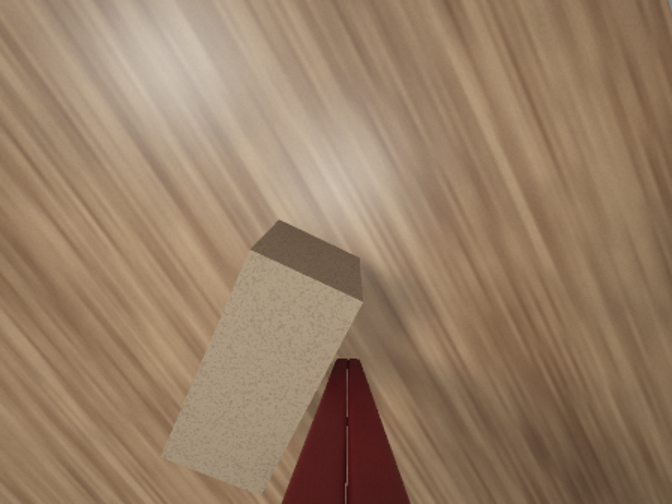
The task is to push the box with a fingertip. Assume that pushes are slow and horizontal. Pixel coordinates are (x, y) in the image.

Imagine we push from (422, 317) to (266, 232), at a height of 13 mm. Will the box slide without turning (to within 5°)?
No
